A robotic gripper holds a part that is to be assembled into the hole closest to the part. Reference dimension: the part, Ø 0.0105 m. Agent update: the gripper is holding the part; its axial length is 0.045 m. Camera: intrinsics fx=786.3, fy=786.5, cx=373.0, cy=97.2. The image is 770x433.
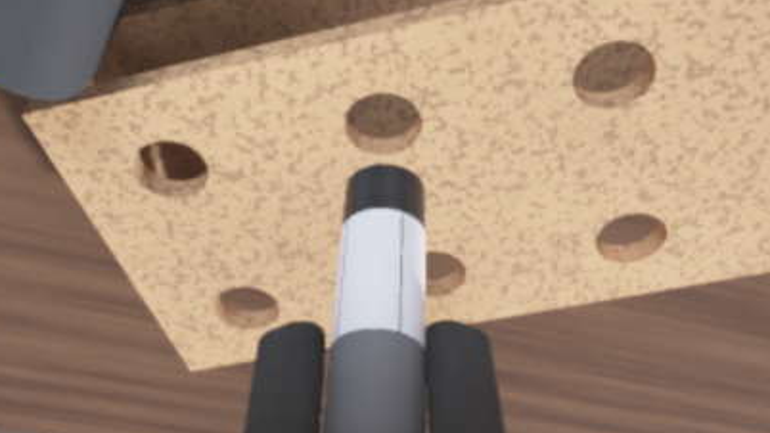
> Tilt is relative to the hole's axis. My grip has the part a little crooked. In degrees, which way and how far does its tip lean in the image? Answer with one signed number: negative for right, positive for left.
-3°

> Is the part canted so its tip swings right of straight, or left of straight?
Right

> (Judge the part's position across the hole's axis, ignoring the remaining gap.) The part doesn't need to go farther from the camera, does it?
Yes, it does.

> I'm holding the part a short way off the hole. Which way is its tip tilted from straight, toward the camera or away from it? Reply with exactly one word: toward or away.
toward
